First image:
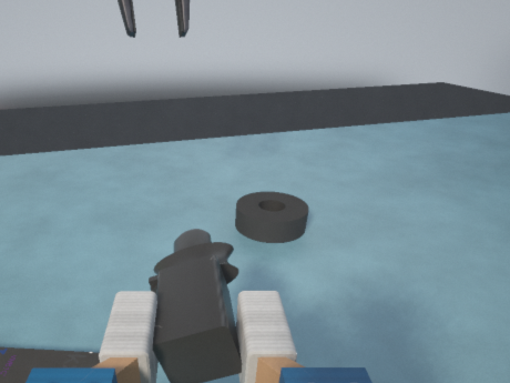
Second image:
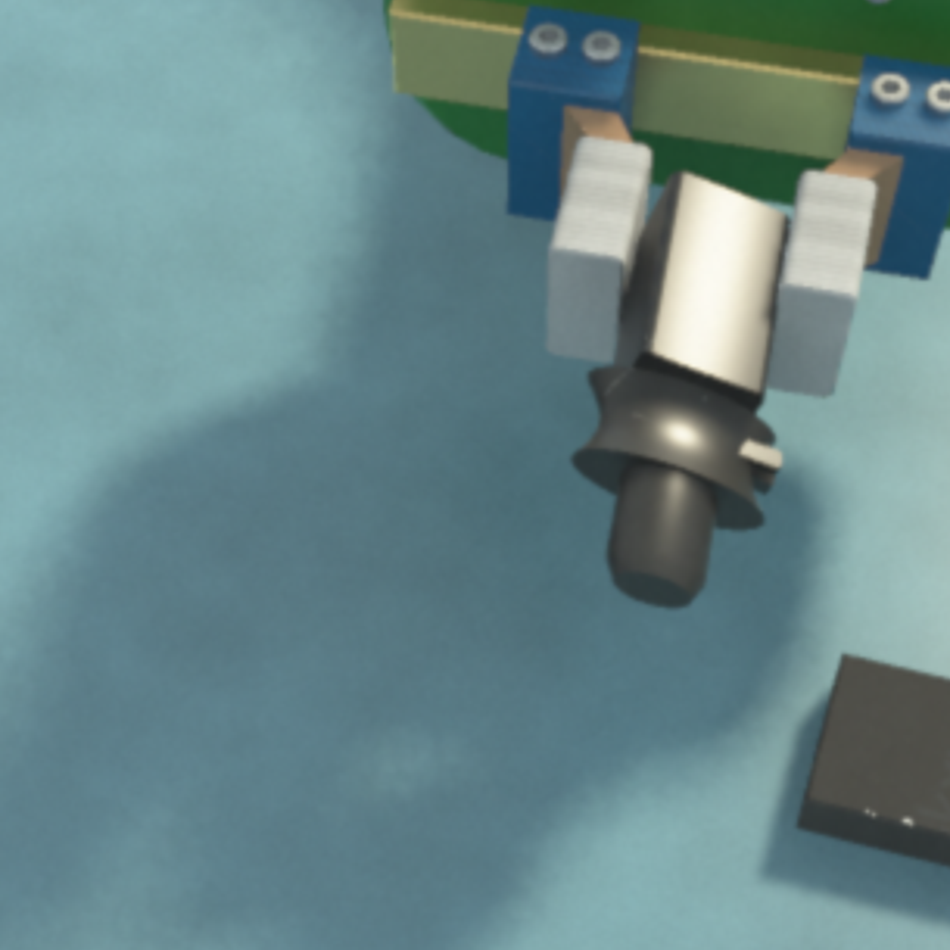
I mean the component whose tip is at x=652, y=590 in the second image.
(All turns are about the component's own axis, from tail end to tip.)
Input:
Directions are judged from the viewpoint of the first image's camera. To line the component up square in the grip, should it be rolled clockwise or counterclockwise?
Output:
Clockwise
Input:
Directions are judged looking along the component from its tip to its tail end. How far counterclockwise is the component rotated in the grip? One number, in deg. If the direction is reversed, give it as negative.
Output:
-18
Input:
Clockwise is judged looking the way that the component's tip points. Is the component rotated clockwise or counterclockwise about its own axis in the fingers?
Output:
Counterclockwise
